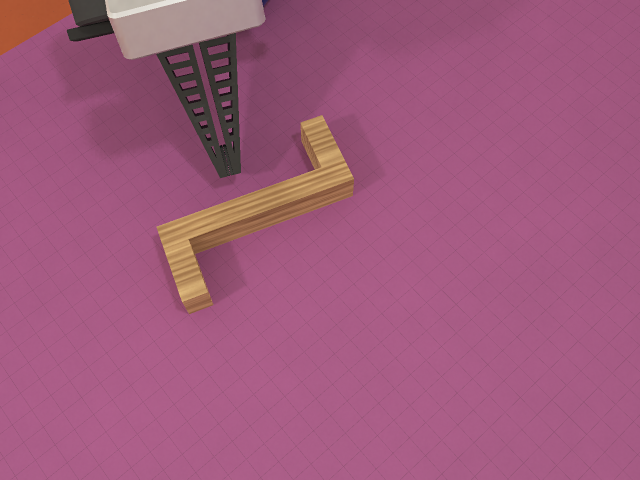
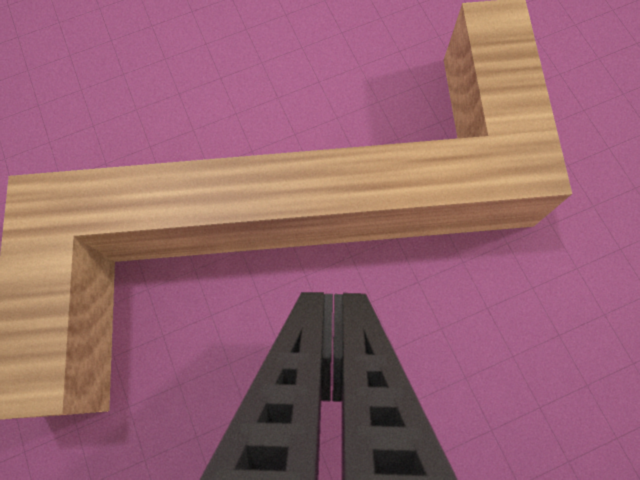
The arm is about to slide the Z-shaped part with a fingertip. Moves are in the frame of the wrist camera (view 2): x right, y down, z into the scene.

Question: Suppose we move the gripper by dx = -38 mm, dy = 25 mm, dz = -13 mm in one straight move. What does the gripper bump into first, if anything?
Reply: Nothing

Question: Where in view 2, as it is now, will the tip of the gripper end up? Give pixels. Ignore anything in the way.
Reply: (120, 470)

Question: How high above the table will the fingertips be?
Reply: 21 mm
